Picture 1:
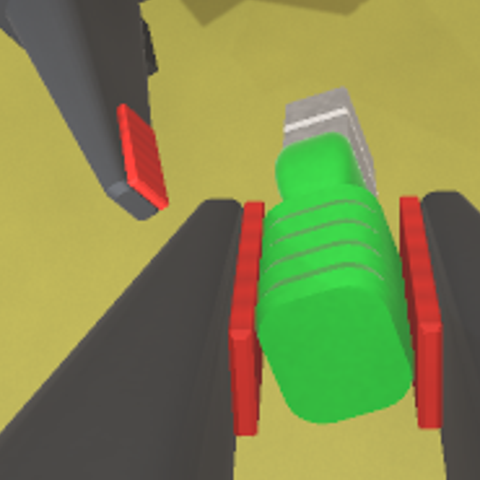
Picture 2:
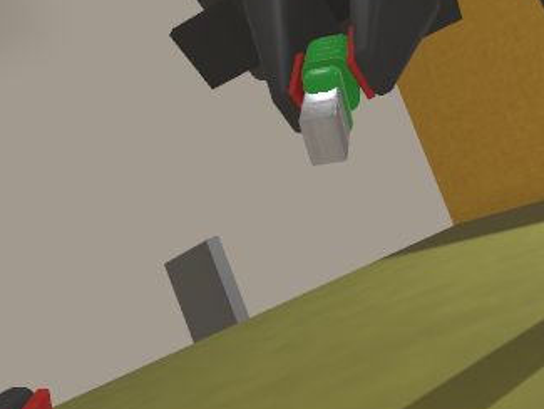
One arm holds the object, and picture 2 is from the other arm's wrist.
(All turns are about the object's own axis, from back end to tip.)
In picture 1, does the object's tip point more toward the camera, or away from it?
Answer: Away
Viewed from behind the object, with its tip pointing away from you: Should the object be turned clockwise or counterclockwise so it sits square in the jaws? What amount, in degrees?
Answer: Clockwise, 17°
